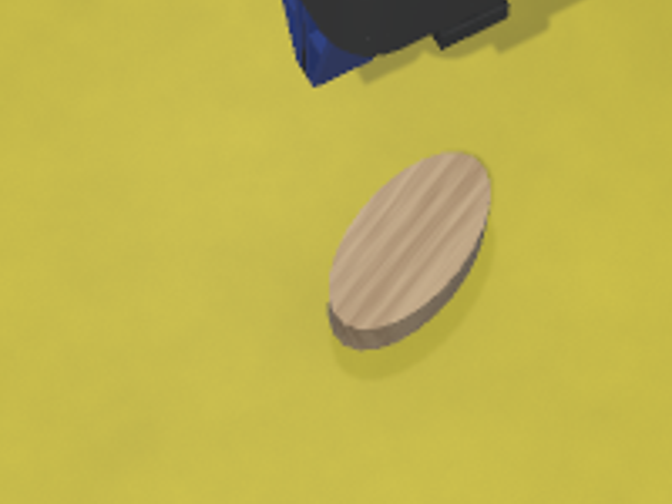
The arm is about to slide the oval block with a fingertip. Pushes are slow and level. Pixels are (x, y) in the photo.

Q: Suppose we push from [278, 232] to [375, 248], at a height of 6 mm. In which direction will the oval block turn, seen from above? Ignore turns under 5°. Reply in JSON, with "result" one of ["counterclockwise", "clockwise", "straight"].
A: {"result": "straight"}
